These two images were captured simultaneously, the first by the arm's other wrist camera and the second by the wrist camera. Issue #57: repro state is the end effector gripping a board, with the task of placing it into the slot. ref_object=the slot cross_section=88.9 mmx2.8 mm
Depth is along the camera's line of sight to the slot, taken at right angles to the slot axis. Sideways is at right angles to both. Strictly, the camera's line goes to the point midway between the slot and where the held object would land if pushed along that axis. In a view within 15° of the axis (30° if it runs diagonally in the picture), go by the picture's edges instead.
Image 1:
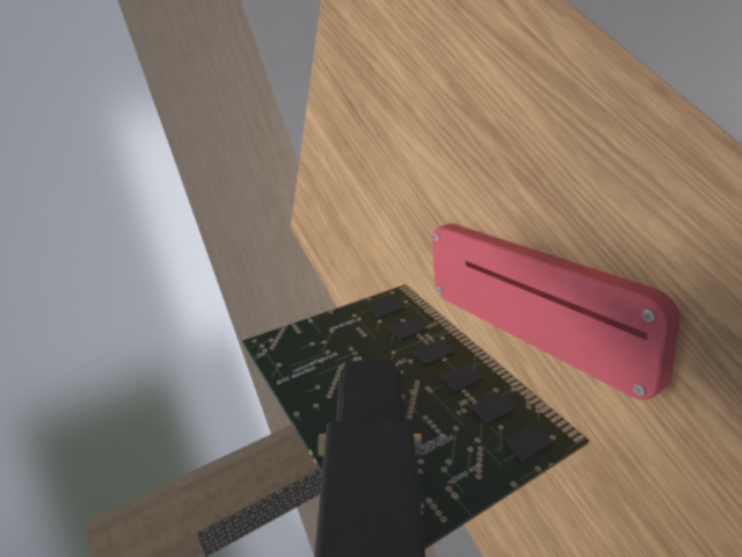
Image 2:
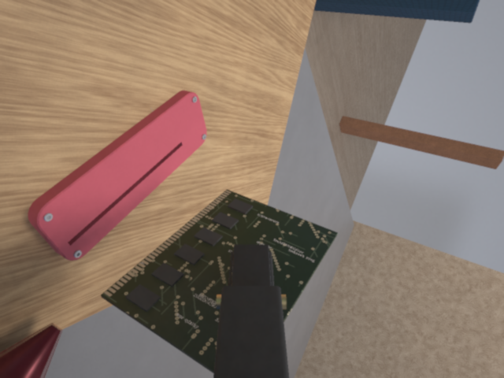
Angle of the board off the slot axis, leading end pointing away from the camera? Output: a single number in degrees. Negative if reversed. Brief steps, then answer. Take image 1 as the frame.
Leading end at x=481, y=349
50 mm back along its center line: x=352, y=408
If it were straight, that would be at x=353, y=411
The difference has a component of 0.9 px nearer to the camera
At about 1.11 px/mm, that's 0.9 / 1.11 = 0.8 mm
Its back end leans asin(0.8 / 50) = 1° that way, so its leading end points further from the camera
So: 1

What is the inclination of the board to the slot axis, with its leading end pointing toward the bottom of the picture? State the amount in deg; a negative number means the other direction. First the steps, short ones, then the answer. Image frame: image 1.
Leading end at x=481, y=349
50 mm back along its center line: x=352, y=408
If it were straight, that would be at x=353, y=411
The difference has a component of 3.8 px toward the top of the picture
At about 3.51 px/mm, that's 3.8 / 3.51 = 1.1 mm
Its back end leans asin(1.1 / 50) = 1° that way, so its leading end points toward the bottom of the picture
So: 1

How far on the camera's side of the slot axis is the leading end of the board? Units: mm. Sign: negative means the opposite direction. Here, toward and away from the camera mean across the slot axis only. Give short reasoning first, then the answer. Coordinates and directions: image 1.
Image 1: leading end at x=481, y=349, slot at x=540, y=293
Image 2: leading end at x=175, y=233, slot at x=132, y=187
Let g be the gap along the axis, d the offset away from image 1's camera, and s the offset downward in image 1
s ≈ 9.2 mm
In image 1 it looks 25.3 mm out along the axis: 0.74 g + 0.68 d - 0.02 s = 25.3
In image 2 it looks 12.4 mm across the axis (down is positive): -0.99 d + 0.15 s = 12.4
Solving: g = 44.7 mm, d = -11.1 mm
So: 11.1

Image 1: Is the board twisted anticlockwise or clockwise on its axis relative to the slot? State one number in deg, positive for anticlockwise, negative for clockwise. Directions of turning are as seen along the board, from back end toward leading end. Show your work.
Across its leading end, its midline runs from x=408, y=288 to x=583, y=436
Matched to the slot, that would run from x=408, y=307 to x=588, y=412
So it's rolled about 12° clockwise
So: -12
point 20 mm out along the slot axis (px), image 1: x=503, y=310
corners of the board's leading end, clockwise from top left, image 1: x=409, y=286, x=583, y=434, x=582, y=438, x=408, y=289
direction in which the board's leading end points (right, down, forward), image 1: [0.85, -0.28, 0.45]
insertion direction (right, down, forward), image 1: [0.85, -0.30, 0.44]
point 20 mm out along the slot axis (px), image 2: x=158, y=198
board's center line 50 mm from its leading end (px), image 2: x=263, y=277
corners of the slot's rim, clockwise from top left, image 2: x=69, y=240, x=180, y=142, x=181, y=146, x=72, y=244
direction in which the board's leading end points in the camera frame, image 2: [-0.85, -0.32, 0.42]
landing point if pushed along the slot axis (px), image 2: x=113, y=204
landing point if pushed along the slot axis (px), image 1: x=570, y=306
